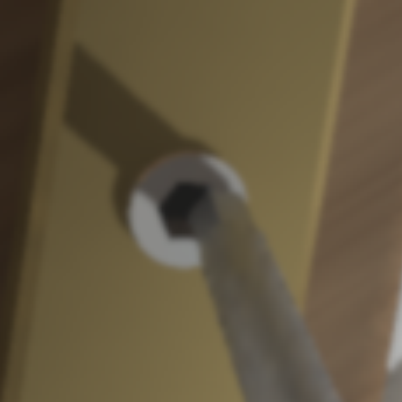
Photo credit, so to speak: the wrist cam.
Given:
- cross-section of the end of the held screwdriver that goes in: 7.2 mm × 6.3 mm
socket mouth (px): [190, 211]
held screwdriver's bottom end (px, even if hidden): [219, 216]
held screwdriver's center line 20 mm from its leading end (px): [248, 291]
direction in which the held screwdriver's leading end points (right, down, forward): [-0.32, -0.24, 0.92]
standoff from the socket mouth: 1 mm
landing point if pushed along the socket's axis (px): [218, 215]
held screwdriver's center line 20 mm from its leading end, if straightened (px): [261, 272]
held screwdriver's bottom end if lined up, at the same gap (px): [190, 212]

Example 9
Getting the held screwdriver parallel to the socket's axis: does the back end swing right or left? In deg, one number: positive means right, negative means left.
4

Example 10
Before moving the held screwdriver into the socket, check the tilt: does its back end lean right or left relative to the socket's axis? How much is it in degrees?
4° left

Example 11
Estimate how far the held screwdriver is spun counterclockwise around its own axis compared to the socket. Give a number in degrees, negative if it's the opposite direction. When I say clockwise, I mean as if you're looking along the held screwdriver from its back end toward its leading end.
-1

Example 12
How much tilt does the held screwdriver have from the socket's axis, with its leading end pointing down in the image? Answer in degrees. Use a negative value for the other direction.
-5

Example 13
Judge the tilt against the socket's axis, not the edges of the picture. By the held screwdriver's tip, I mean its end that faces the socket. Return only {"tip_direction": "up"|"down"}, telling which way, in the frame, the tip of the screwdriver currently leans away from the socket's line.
{"tip_direction": "up"}

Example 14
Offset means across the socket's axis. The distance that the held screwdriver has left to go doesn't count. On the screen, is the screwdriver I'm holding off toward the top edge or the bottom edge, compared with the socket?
bottom

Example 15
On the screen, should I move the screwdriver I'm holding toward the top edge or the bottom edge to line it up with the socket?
top
